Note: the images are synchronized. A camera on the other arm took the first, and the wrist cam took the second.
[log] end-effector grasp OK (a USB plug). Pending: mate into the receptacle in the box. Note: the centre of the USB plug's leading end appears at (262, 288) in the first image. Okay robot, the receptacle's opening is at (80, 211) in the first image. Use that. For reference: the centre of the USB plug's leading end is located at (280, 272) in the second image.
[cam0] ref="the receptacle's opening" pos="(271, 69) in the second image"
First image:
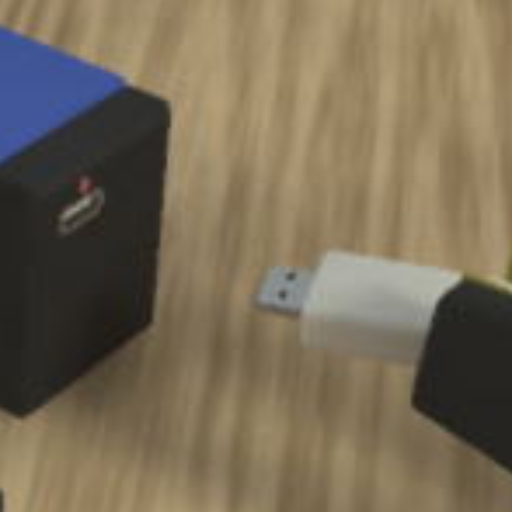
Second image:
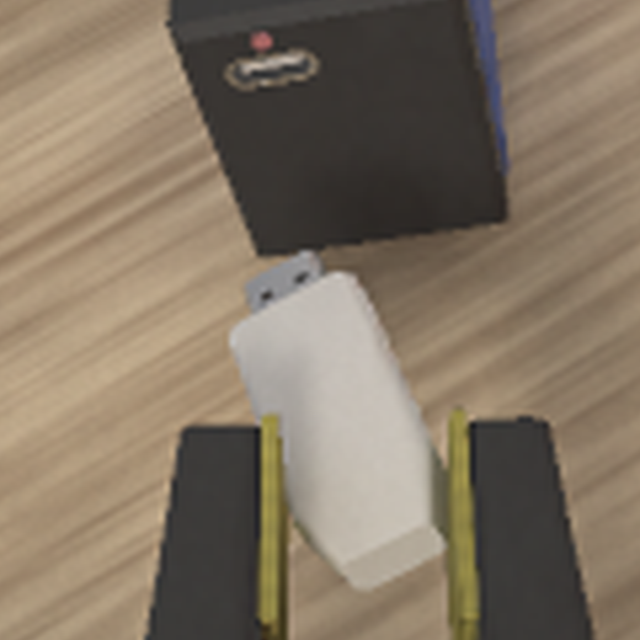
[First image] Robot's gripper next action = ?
Tilt the USB plug's tail end 14° toward the bottom of the picture and 11° to the near side, pivoting on its tip. Twist it 10° clockwise, as seen from its tail end. Move the USB plug 0.8 mm toward the bottom of the picture and 1.2 mm to the near side. Then push it straight in.
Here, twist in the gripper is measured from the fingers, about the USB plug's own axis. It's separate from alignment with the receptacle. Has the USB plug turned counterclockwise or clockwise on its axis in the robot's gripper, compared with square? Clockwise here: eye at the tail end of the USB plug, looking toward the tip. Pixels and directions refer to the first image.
counterclockwise
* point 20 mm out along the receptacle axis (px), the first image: (200, 266)
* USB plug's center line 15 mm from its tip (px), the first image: (375, 308)
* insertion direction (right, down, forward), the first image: [-0.78, -0.43, 0.46]
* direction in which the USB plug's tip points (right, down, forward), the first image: [-0.93, -0.20, 0.31]
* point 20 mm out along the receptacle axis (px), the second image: (267, 205)
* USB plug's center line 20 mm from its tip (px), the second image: (338, 418)
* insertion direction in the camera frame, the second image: [-0.02, -0.81, 0.58]
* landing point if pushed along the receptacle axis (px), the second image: (285, 67)
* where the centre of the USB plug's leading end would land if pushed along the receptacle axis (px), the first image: (87, 207)
